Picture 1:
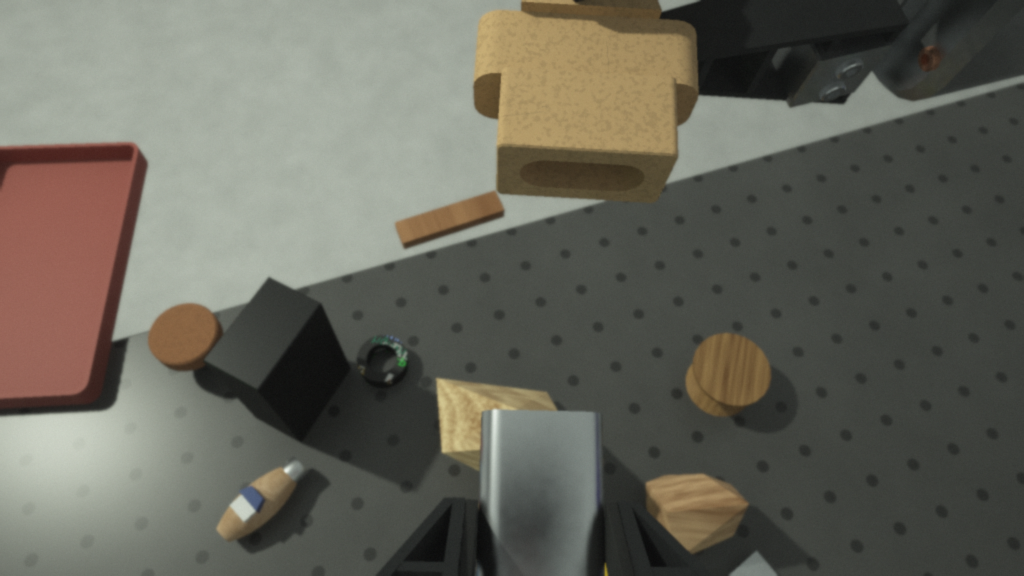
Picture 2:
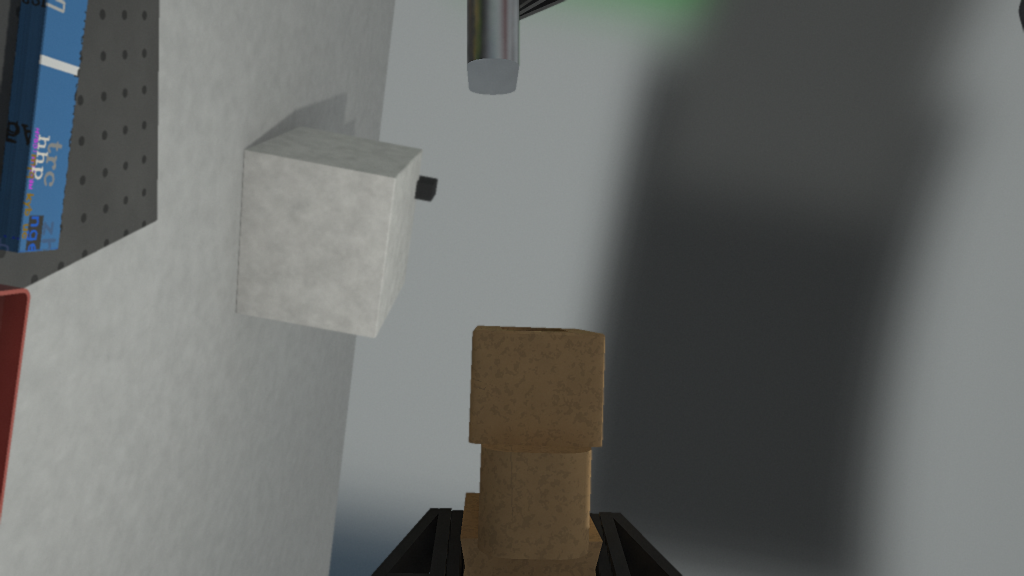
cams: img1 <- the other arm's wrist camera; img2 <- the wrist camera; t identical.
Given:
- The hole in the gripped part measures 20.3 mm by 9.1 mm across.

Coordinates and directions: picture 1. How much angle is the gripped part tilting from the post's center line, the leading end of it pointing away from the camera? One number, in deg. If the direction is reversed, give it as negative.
-2
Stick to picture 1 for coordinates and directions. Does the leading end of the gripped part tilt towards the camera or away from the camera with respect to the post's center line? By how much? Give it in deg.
Towards, 2 deg
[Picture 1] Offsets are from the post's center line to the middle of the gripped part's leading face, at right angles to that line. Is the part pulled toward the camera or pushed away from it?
pulled
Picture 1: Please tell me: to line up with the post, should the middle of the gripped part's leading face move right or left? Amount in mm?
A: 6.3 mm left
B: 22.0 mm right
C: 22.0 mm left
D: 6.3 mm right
A
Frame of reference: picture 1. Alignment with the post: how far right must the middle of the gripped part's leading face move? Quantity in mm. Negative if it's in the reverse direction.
-6.3
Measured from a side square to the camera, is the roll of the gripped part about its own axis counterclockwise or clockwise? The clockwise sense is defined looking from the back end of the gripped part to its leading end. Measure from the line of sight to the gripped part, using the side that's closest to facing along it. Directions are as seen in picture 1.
Counterclockwise
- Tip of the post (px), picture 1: [541, 413]
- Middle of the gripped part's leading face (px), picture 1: [581, 176]
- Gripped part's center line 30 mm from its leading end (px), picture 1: [585, 25]
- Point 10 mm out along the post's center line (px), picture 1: [542, 350]
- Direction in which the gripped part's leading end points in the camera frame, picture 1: [-0.05, 0.94, -0.33]
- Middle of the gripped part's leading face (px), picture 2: [532, 329]
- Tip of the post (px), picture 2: [492, 78]
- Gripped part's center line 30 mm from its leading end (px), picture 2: [526, 538]
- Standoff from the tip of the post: 38.0 mm
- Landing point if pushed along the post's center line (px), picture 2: [532, 66]
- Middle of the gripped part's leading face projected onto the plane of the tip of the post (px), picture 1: [583, 409]
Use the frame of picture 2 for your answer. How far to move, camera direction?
5.6 mm away from the camera.
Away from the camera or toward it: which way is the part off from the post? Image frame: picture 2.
toward
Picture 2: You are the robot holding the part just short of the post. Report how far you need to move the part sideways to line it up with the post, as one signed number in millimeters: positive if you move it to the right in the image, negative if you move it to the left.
-5.9 mm
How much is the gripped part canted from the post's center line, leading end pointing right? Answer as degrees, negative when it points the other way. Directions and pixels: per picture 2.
2
